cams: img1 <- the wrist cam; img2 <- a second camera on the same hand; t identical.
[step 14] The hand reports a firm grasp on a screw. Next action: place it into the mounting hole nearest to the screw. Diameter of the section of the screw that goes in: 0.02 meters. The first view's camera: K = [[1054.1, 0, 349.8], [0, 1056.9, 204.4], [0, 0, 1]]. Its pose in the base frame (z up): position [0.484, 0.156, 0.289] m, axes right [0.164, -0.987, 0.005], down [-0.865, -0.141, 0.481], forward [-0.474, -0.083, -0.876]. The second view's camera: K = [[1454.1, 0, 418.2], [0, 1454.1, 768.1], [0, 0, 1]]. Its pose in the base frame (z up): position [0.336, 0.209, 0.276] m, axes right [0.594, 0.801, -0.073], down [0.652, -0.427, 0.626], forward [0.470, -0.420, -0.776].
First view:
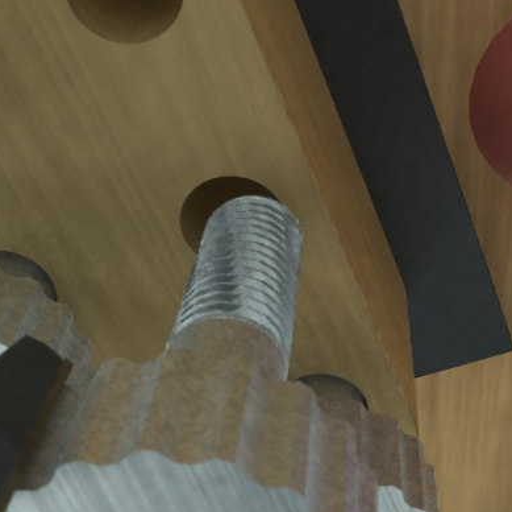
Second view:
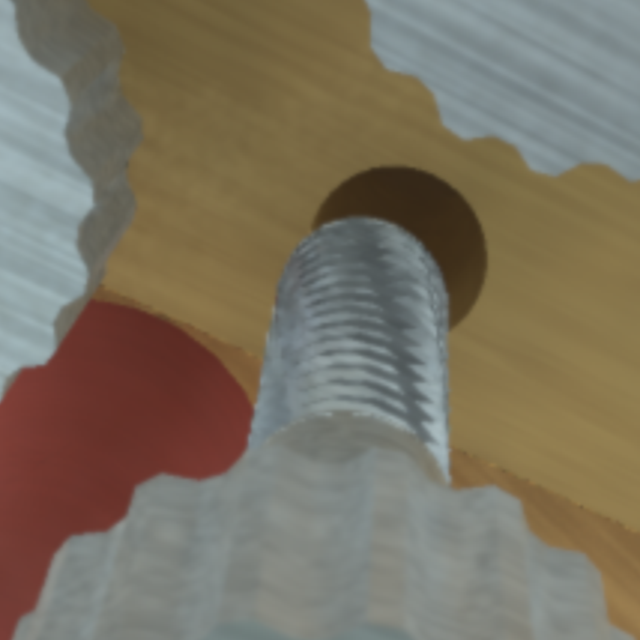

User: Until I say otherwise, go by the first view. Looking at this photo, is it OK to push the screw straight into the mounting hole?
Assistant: No. Swing the screw's rear end 4 degrees away from the camera, pivoting on its tip. Shift the screw 4.7 mm left. Then push it straight in.
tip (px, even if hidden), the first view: (254, 238)
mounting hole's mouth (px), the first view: (233, 223)
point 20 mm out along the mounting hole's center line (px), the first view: (223, 277)
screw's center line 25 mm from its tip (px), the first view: (240, 301)
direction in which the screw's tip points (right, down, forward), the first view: [0.02, -0.41, 0.91]
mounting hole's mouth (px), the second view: (396, 259)
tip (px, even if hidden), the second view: (362, 297)
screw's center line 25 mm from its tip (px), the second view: (354, 396)
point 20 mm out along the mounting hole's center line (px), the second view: (381, 325)
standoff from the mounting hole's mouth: 4.9 mm
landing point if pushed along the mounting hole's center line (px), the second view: (366, 281)
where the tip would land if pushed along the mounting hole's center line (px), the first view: (256, 226)
